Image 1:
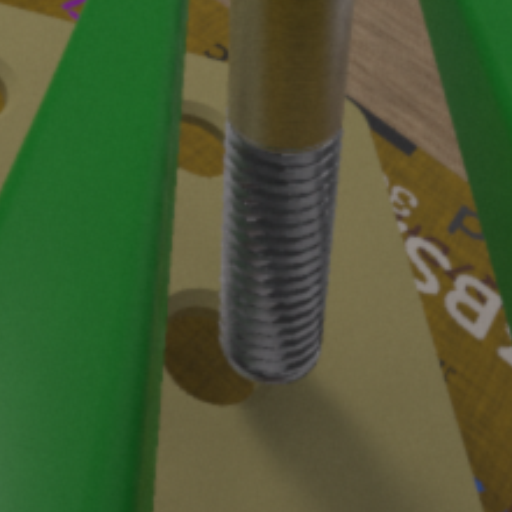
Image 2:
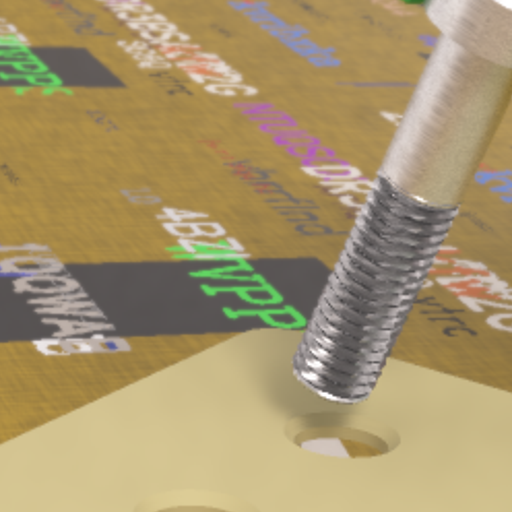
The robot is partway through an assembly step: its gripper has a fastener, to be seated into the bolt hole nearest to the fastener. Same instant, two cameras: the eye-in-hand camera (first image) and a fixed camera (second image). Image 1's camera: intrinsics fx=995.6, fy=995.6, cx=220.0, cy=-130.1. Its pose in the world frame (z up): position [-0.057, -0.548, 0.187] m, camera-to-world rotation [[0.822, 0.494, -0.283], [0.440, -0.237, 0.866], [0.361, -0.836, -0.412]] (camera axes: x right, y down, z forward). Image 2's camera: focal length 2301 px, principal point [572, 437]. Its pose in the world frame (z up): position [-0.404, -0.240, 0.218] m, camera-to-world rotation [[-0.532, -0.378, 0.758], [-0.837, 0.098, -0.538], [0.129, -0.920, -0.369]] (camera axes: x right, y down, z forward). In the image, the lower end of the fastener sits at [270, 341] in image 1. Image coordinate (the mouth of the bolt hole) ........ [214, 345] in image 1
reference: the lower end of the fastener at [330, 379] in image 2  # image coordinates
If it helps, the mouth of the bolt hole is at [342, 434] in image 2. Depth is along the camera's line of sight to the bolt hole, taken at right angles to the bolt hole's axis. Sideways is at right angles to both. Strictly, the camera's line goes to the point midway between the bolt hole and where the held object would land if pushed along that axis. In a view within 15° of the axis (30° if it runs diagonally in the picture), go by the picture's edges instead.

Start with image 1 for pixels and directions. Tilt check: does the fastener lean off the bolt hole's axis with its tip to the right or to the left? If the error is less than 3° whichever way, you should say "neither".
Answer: Right
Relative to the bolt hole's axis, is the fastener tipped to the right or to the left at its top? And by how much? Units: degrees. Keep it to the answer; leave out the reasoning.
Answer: 18° left
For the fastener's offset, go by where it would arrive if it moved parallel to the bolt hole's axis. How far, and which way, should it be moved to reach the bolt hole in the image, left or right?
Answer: 6.9 mm left
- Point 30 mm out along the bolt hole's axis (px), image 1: [289, 213]
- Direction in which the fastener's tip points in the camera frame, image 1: [-0.02, 0.90, 0.44]
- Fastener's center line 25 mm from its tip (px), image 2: [381, 269]
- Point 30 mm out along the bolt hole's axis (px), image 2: [357, 278]
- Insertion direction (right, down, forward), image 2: [-0.13, 0.92, 0.37]
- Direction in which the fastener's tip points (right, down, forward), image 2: [-0.41, 0.77, 0.49]
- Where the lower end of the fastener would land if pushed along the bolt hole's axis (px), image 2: [326, 420]
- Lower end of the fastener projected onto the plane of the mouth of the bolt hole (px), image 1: [250, 374]
